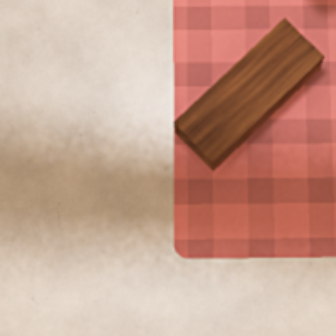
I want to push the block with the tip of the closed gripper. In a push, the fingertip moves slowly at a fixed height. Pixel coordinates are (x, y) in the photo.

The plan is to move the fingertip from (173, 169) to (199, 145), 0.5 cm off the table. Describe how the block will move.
It slides along with almost no turn.
